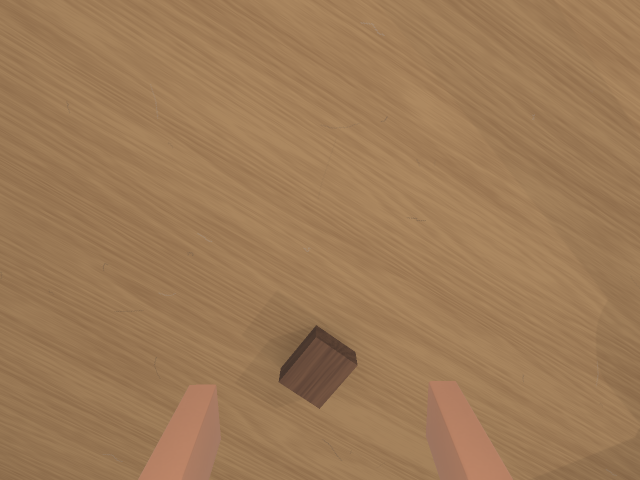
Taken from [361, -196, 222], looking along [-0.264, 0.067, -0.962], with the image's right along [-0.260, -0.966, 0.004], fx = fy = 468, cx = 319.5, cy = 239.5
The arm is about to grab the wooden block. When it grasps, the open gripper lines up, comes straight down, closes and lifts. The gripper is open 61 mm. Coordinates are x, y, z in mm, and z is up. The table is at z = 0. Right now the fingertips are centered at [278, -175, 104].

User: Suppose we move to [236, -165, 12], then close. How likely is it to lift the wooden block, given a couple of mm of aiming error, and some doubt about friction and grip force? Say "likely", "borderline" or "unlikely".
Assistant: borderline

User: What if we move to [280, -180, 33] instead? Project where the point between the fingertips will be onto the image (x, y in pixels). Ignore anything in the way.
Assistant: [330, 303]

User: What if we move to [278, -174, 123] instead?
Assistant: [318, 458]
